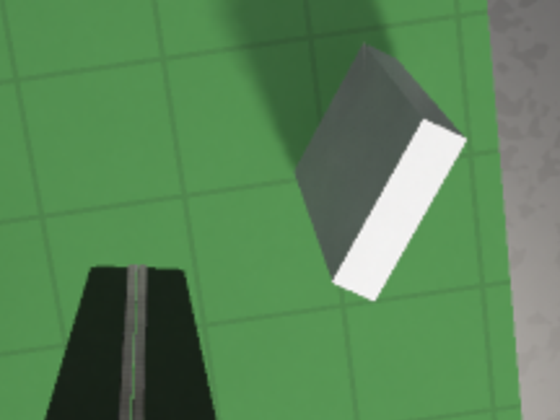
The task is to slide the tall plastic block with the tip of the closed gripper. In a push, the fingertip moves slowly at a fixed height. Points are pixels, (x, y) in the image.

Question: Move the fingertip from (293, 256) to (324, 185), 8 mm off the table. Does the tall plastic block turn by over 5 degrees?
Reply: No.
